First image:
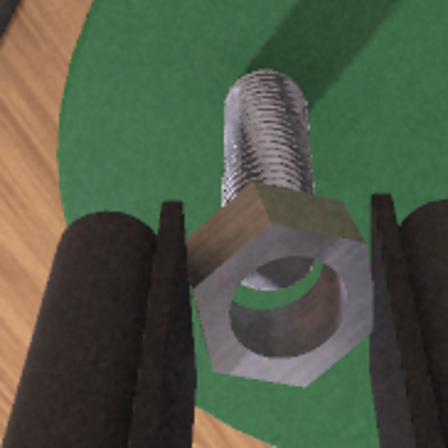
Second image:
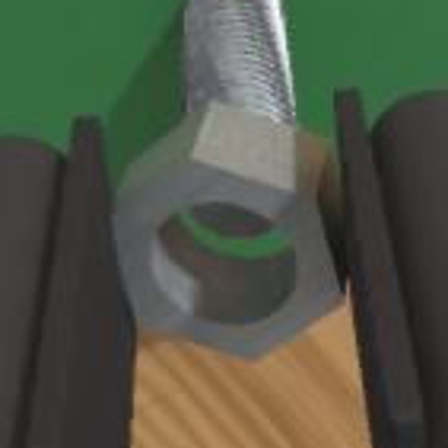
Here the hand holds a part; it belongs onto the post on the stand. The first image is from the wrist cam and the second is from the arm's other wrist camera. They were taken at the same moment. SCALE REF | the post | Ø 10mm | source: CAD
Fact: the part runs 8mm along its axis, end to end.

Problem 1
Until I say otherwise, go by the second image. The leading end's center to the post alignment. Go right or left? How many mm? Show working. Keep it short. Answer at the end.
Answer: Leading end at (242, 199), post at (242, 190)
Gap along the axis ≈ 1.6 mm
Pushed straight on, it lands at (241, 188)
Its miss has a component of 0.0 px left
Scale that way ≈ 12.67 px/mm
Offset = 0.0 / 12.67 = 0.0 mm
So: 0.0 mm
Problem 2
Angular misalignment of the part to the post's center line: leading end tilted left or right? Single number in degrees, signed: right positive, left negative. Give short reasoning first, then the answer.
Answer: Leading end at (242, 199)
10 mm back along its center line: (219, 277)
If it were straight, that would be at (245, 272)
The difference has a component of 26.1 px left
At about 13.87 px/mm, that's 26.1 / 13.87 = 1.9 mm
Its tail end leans asin(1.9 / 10) = 11° that way, so its leading end points right
So: 11
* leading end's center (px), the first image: (269, 261)
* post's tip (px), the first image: (269, 251)
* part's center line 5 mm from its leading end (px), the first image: (280, 288)
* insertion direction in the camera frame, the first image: [-0.03, -0.50, 0.86]
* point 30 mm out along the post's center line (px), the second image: (254, 445)
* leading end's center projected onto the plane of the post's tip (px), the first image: (269, 252)
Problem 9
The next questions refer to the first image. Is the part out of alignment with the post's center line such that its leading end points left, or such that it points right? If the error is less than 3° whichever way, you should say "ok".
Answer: left
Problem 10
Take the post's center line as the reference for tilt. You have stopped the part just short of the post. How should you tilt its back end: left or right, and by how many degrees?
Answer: Left, 11°
